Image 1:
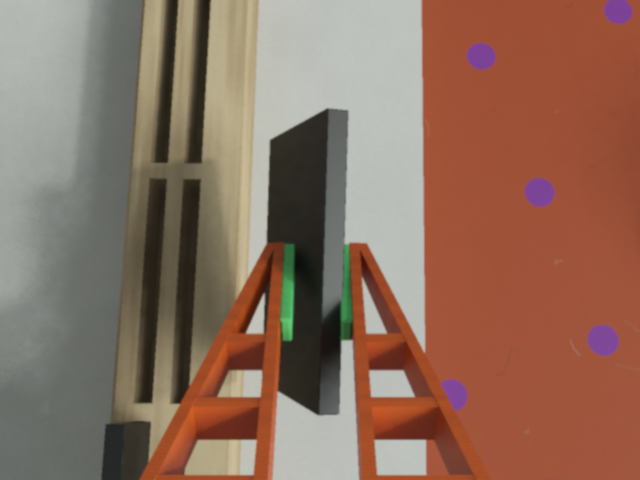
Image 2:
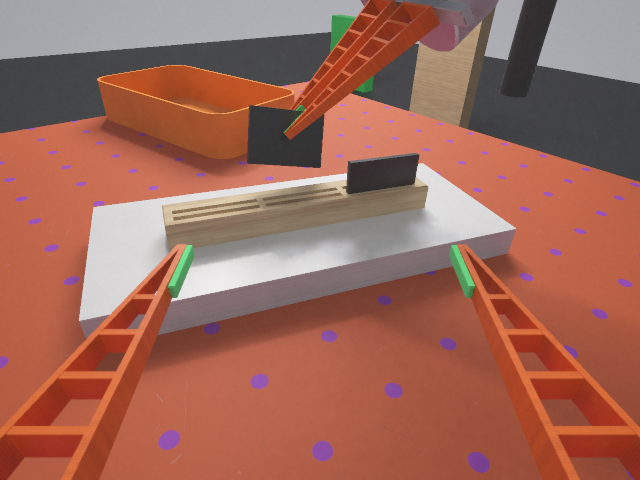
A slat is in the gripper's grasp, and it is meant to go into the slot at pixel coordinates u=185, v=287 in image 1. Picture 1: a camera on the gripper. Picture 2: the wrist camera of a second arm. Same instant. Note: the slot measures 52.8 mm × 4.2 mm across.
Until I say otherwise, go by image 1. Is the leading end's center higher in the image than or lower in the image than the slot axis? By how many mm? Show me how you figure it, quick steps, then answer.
Leading end at (274, 260), slot at (185, 287)
Gap along the axis ≈ 12.1 mm
Pushed straight in, it lands at (277, 269)
Its miss has a component of 18.0 px toward the top of the picture
Scale that way ≈ 4.24 px/mm
Offset = 18.0 / 4.24 = 4.2 mm
Answer: 4.2 mm higher
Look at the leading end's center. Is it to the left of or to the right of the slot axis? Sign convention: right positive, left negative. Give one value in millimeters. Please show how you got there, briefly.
Leading end at (274, 260), slot at (185, 287)
Gap along the axis ≈ 12.1 mm
Pushed straight in, it lands at (277, 269)
Its miss has a component of 90.9 px right
Scale that way ≈ 4.29 px/mm
Offset = 90.9 / 4.29 = 21.2 mm
Answer: 21.2
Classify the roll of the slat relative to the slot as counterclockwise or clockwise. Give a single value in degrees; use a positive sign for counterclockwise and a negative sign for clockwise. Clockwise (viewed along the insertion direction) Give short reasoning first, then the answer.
Across its leading end, its midline runs from (270, 381) to (278, 140)
Matched to the slot, that would run from (267, 381) to (280, 140)
So it's rolled about 1° counterclockwise
Answer: 1
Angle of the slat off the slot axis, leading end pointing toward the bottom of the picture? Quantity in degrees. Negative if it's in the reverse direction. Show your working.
Leading end at (274, 260)
30 mm back along its center line: (319, 260)
If it were straight, that would be at (264, 228)
The difference has a component of 29.6 px toward the bottom of the picture
At about 5.43 px/mm, that's 29.6 / 5.43 = 5.5 mm
Its tail end leans asin(5.5 / 30) = 11° that way, so its leading end points toward the top of the picture
Answer: -11
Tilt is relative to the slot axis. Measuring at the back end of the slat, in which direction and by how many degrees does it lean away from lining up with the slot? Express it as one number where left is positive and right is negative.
-19°
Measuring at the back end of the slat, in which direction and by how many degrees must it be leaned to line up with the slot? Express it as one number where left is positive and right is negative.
+19°
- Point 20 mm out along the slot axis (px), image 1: (169, 273)
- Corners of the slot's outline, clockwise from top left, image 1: (183, 178), (200, 179), (188, 404), (169, 404)
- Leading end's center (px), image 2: (284, 165)
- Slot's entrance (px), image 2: (301, 193)
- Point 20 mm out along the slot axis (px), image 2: (301, 166)
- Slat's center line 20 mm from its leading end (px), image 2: (286, 136)
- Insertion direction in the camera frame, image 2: [-0.04, 0.83, 0.56]
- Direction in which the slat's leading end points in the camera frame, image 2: [-0.08, 0.98, 0.21]
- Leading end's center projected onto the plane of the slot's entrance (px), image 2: (285, 181)
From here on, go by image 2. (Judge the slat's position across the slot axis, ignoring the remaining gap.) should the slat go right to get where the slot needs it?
yes
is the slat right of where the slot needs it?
no
